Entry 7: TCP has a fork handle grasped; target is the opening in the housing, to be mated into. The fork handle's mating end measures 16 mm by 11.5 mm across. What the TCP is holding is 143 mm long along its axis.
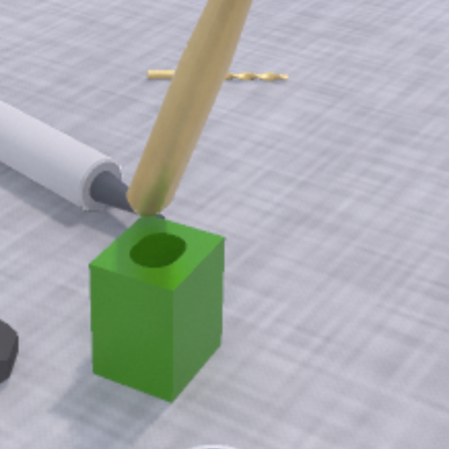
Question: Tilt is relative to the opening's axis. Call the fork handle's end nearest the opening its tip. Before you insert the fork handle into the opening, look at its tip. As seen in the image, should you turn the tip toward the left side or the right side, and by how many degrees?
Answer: The right side, 18 degrees
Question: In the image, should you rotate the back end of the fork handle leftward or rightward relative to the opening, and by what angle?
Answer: Leftward, 18°
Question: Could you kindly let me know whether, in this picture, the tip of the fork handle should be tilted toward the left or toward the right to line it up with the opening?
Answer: The tip should be tilted toward the right.
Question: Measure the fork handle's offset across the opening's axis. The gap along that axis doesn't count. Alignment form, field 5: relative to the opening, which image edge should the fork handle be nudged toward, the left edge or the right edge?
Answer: Right edge
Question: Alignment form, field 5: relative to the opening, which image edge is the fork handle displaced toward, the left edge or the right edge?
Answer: Left edge
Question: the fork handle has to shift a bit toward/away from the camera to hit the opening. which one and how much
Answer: toward, 16.2 mm
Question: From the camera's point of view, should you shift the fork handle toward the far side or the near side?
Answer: The near side
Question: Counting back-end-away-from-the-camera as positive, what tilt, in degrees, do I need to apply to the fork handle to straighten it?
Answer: 9 degrees
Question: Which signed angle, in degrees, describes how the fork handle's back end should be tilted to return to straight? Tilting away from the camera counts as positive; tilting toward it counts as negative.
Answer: +9°
